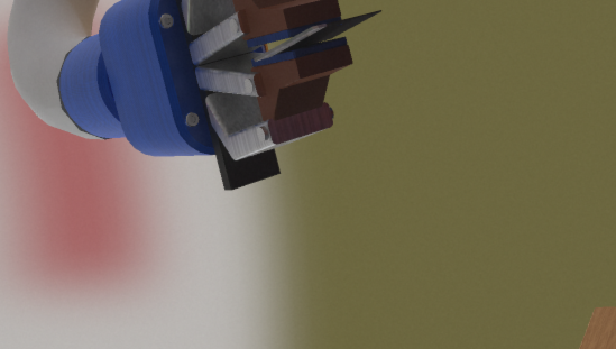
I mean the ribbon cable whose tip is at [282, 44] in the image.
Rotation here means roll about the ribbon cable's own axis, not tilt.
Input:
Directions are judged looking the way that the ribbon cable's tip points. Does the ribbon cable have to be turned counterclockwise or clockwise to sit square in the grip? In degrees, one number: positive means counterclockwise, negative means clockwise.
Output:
14
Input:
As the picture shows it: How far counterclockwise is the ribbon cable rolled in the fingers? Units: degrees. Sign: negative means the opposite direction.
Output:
14
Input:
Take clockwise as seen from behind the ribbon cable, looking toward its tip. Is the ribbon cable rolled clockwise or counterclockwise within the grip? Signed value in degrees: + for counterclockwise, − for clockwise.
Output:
-14
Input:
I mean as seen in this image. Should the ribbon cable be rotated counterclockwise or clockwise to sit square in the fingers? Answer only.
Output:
clockwise
